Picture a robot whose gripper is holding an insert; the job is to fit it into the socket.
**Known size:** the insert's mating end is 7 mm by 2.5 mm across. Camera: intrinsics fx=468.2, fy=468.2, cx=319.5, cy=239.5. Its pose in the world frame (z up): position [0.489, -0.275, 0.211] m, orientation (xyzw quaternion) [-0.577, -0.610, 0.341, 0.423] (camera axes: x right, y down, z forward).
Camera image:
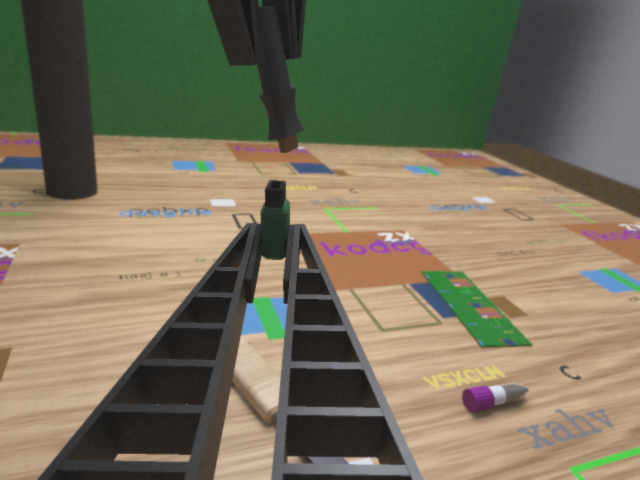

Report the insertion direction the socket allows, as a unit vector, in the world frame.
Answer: [-0.01, 0.09, -1.00]

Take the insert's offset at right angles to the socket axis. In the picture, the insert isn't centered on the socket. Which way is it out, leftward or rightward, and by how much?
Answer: Rightward, 4.6 mm

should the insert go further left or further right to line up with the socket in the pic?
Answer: further left

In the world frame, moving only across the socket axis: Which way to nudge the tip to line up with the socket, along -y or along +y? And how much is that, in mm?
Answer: 4.6 mm -y

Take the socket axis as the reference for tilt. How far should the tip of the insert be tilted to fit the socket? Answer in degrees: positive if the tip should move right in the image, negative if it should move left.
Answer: -12°

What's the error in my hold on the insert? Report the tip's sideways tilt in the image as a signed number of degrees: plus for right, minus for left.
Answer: 12°

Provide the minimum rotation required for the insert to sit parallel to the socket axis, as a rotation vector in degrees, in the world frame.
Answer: [-12, 2, 0]

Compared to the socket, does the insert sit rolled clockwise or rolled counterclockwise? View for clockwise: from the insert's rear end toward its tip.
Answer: clockwise

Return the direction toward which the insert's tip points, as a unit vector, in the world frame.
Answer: [0.02, 0.29, -0.96]

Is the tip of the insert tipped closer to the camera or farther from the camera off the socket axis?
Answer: closer

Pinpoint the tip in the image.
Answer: x=289, y=150

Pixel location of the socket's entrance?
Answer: x=275, y=184

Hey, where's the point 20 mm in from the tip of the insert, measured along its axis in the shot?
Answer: x=276, y=87

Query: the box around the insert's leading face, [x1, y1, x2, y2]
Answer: [280, 147, 299, 153]

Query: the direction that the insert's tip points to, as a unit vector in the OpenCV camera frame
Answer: [0.18, 0.90, 0.39]

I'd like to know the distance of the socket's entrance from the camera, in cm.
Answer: 15.8 cm

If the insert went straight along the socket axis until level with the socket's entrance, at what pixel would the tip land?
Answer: x=289, y=183

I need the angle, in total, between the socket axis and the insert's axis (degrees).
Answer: 12
